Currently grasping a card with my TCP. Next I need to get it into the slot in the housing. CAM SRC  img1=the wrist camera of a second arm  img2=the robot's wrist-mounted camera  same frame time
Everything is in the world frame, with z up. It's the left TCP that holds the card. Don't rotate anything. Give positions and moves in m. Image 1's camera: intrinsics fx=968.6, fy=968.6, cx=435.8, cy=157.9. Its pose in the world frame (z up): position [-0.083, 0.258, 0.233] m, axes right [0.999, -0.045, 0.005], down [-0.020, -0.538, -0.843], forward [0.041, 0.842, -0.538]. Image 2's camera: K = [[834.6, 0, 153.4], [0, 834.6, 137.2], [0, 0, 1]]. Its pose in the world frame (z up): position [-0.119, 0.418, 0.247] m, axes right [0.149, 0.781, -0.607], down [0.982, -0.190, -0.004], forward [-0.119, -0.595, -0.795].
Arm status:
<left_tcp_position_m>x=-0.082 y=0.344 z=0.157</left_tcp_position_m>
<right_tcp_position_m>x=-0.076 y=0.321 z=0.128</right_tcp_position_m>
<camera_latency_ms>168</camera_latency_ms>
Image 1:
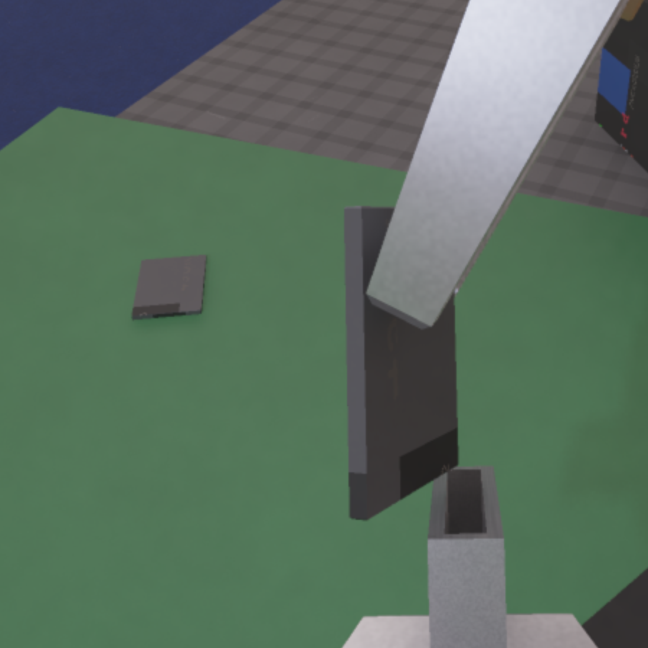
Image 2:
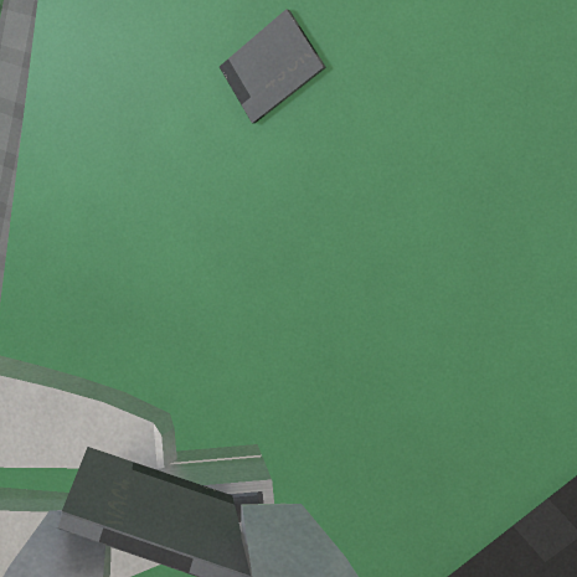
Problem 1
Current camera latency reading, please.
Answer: 168 ms
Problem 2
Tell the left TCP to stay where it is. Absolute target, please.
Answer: x=-0.082 y=0.344 z=0.157
